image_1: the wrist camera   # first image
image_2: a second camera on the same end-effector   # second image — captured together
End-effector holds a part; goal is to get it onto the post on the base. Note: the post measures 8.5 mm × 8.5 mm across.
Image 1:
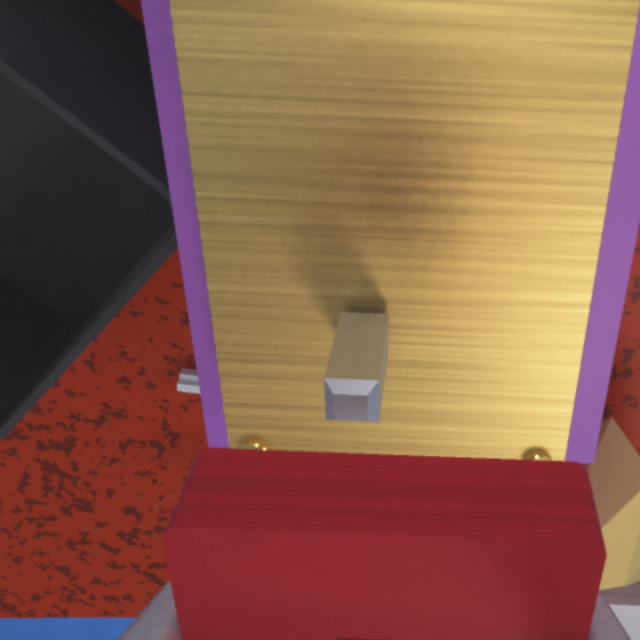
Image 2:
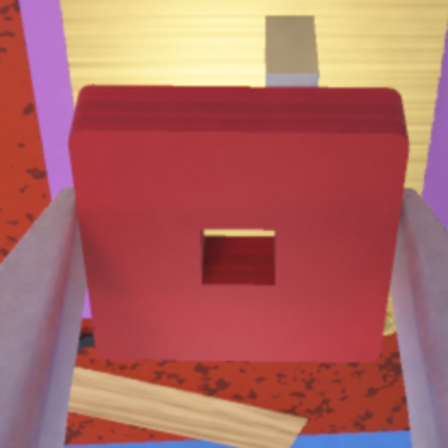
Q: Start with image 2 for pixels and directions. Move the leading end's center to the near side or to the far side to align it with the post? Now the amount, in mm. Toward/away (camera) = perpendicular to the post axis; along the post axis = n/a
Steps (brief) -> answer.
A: Image 2: leading end at (239, 209), post at (292, 101)
Image 1: leading end at (390, 582), post at (350, 407)
Let g be the gap along the axis, d the offset away from image 2's camera, and s the offset to the right in image 2
s ≈ -8.6 mm
In image 2 it looks 14.7 mm out along the axis: 0.57 g + 0.82 d + 0.04 s = 14.7
In image 1 it looks 19.2 mm out along the axis: 0.68 g - 0.72 d + 0.15 s = 19.2
Solving: g = 28.5 mm, d = -1.5 mm
Answer: 1.5 mm to the far side

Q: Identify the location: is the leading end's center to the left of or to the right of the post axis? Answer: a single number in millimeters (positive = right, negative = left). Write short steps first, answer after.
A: Leading end at (239, 209), post at (292, 101)
Gap along the axis ≈ 28.6 mm
Pushed straight on, it lands at (239, 94)
Its miss has a component of 52.8 px left
Scale that way ≈ 6.14 px/mm
Offset = 52.8 / 6.14 = 8.6 mm
Answer: -8.6
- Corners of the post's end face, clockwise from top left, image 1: (333, 393), (367, 395), (367, 421), (334, 419)
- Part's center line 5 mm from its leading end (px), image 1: (387, 621)
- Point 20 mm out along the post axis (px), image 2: (297, 178)
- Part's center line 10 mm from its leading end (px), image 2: (238, 256)
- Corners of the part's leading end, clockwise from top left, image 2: (76, 82), (403, 86), (374, 313), (104, 310)
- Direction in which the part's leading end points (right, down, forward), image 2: [0.01, -0.69, 0.72]
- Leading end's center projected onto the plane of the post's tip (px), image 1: (406, 416)

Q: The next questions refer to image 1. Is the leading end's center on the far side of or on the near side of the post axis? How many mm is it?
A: 0.3 mm to the far side

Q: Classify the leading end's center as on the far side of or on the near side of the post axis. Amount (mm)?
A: 0.3 mm to the far side
